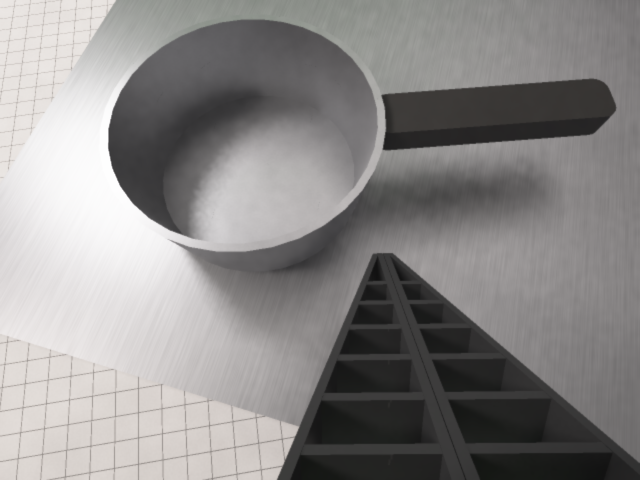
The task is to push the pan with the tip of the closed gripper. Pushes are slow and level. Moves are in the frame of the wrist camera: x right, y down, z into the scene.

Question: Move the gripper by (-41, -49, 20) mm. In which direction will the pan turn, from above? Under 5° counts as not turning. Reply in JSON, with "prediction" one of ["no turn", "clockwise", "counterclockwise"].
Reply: {"prediction": "no turn"}

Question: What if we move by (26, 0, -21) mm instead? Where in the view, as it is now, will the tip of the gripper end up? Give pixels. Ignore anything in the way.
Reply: (464, 270)

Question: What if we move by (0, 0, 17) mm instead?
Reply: (376, 264)
